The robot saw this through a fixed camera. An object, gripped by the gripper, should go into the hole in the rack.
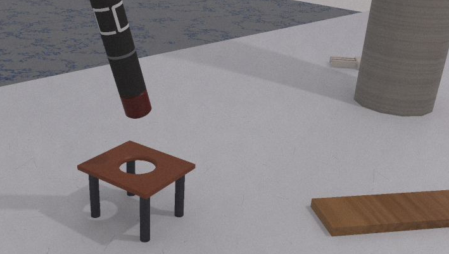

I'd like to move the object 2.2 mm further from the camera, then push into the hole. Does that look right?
No. That move goes the wrong way. Swing the object's back end 14° to the right and 8° further from the camera, pivoting on its bottom. Move the object 2.2 mm nearer to the camera. Then guide it straight in.

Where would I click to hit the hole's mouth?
[137, 164]

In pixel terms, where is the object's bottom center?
[139, 112]

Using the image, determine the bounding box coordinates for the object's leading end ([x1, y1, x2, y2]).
[127, 106, 150, 118]

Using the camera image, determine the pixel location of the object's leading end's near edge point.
[139, 118]

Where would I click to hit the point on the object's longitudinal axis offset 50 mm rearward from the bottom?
[110, 15]

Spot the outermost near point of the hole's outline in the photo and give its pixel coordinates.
[137, 173]

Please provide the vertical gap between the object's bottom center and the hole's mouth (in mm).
27.7 mm

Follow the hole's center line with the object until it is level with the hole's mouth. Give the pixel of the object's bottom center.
[139, 162]

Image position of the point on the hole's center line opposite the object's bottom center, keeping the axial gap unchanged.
[136, 114]
